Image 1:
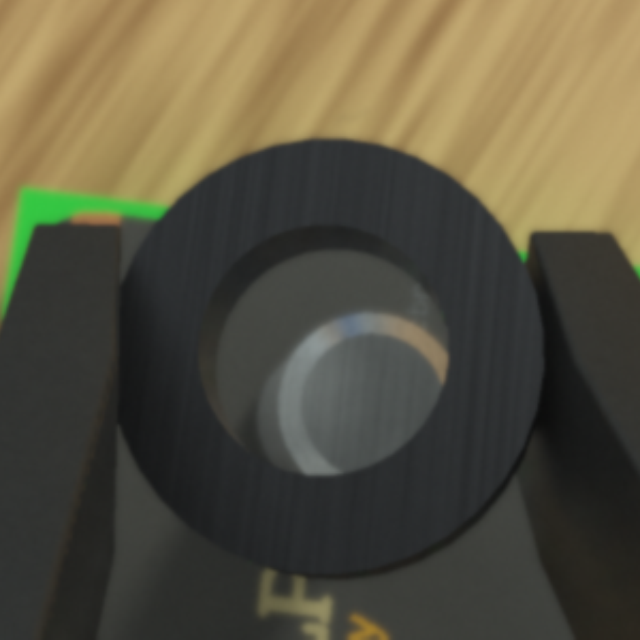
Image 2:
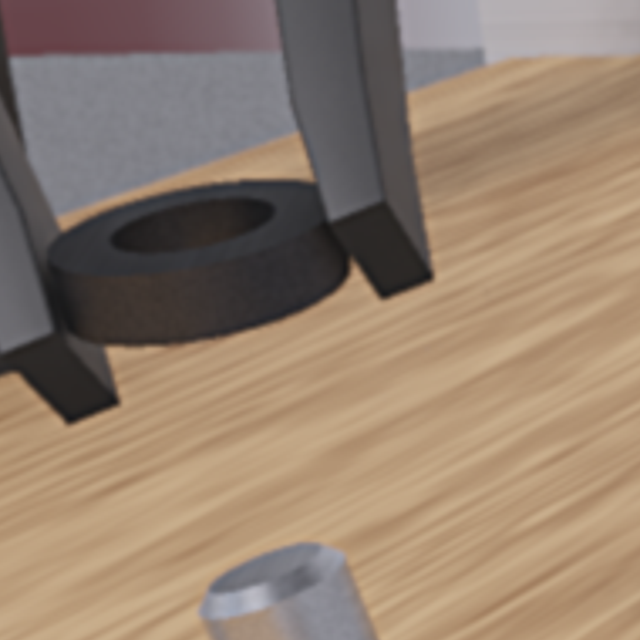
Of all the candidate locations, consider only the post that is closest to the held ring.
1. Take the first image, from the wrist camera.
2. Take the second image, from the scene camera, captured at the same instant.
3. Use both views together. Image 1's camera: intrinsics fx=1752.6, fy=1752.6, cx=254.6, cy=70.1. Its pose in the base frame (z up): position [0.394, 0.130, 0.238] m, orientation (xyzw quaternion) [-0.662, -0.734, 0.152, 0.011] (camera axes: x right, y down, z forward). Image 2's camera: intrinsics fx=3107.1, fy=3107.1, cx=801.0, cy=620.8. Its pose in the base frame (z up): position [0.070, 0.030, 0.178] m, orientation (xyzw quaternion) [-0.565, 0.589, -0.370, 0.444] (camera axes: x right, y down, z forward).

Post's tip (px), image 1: (373, 406)
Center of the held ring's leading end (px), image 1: (333, 365)
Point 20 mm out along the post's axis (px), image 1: (399, 399)
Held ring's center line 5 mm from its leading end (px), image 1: (326, 354)
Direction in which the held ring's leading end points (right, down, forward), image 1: [0.14, 0.33, 0.93]
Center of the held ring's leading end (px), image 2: (209, 295)
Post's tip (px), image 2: (264, 567)
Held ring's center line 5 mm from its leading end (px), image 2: (198, 250)
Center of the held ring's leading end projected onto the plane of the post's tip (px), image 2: (315, 554)
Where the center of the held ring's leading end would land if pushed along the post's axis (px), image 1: (307, 382)
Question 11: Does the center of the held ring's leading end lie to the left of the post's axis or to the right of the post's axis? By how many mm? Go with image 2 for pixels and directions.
Right, 5.5 mm
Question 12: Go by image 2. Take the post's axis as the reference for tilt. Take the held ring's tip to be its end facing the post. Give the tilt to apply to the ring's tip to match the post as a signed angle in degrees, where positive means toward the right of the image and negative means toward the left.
+9°
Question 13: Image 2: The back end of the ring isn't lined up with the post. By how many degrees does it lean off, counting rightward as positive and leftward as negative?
+9°
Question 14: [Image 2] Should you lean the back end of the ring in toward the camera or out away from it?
away
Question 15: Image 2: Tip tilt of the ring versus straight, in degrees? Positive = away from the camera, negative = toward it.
+9°
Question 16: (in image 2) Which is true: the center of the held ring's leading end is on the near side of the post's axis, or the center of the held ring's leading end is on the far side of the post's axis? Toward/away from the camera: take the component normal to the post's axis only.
Near side
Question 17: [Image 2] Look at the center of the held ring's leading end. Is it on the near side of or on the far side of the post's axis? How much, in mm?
Near side, 3.1 mm
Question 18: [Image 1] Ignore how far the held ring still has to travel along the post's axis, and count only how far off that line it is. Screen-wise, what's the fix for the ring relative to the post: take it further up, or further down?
Take it further down on the screen.
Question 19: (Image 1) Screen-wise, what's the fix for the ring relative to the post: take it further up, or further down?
Take it further down on the screen.
